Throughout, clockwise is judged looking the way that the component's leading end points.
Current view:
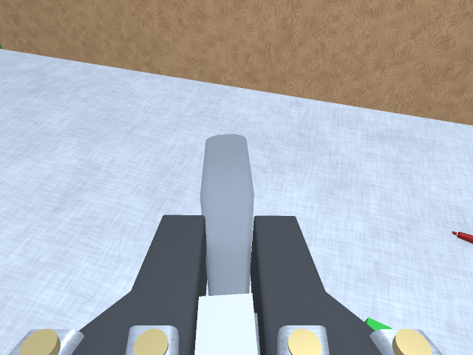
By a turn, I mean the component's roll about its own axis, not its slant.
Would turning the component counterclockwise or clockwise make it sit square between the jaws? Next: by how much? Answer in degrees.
Clockwise, 4°
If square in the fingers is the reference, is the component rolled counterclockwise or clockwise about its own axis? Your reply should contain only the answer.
Counterclockwise
